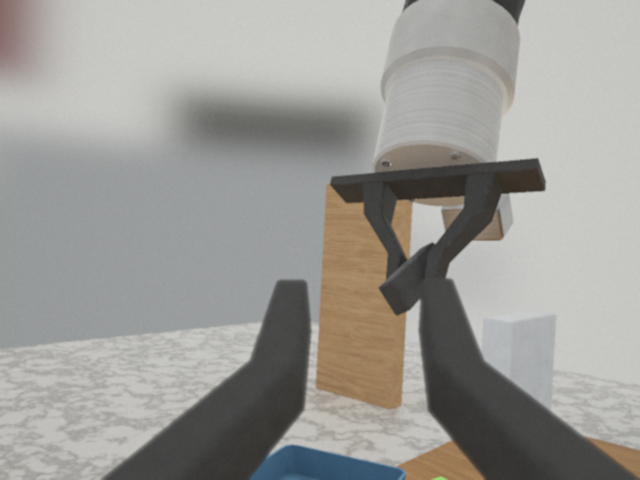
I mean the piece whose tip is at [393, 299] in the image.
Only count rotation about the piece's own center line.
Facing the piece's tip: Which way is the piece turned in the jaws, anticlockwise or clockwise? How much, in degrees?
anticlockwise, 26°
